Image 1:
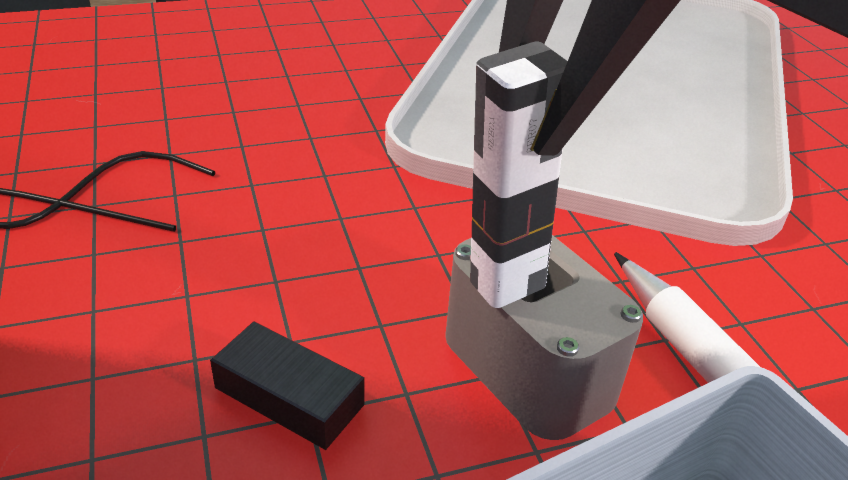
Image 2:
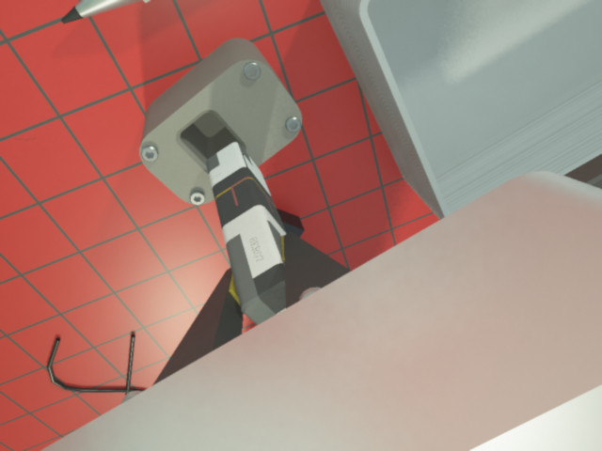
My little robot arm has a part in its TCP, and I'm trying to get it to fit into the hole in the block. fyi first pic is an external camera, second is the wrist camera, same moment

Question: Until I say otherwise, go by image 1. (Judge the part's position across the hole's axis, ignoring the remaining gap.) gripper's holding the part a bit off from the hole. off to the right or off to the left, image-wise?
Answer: to the left

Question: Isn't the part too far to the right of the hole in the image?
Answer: No

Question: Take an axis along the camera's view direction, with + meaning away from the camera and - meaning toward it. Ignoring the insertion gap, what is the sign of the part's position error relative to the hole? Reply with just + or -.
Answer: -

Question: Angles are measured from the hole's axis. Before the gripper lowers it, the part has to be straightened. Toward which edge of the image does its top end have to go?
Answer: Right

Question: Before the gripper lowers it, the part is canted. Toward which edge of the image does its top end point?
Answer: Left

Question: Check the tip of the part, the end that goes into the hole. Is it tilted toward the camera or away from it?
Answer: Away from it

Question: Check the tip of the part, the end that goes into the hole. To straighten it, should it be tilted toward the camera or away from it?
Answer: Toward the camera

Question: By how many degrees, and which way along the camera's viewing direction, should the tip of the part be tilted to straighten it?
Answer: 4° toward the camera

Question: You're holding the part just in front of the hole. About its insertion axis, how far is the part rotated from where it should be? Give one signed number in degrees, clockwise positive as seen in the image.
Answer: +5°

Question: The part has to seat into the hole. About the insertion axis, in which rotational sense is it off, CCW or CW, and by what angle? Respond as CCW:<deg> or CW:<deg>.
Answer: CW:5

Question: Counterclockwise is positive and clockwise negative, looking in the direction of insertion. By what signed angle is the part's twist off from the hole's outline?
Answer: -5°
